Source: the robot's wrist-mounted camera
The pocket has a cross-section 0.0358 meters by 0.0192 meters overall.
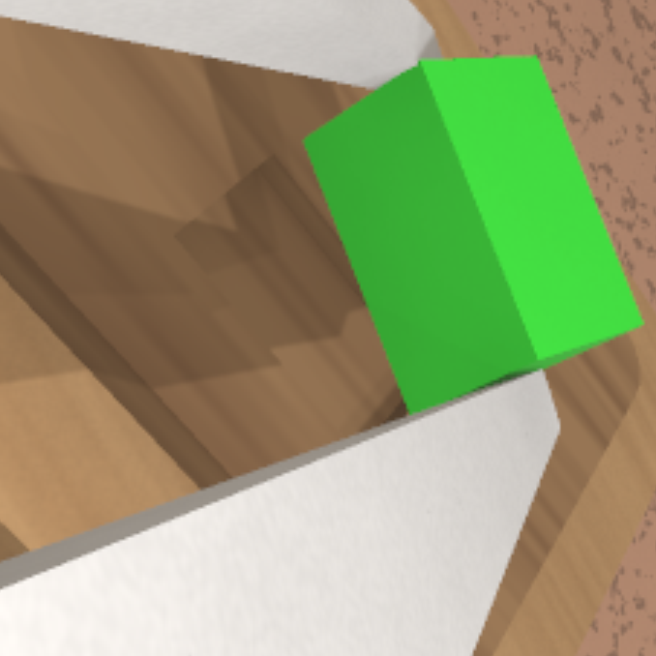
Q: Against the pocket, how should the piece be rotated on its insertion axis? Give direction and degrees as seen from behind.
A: Anticlockwise 27°
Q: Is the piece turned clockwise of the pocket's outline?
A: Yes.
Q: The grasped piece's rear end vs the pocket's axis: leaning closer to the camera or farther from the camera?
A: closer
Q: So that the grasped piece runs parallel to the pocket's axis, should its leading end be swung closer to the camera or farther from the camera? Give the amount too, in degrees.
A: closer, 6 degrees
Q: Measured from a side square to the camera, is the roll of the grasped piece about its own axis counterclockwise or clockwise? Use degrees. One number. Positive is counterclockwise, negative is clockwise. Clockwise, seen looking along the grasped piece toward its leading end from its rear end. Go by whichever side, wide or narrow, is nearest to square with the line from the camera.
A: -13
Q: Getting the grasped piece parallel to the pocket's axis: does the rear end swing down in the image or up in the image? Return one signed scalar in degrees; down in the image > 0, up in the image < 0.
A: 6
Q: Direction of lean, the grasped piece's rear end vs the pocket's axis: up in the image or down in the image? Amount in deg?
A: up, 6 degrees
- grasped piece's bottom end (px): (417, 264)
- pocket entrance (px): (320, 308)
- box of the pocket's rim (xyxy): [173, 153, 441, 465]
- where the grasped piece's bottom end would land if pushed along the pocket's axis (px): (321, 301)
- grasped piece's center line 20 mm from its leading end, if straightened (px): (545, 216)
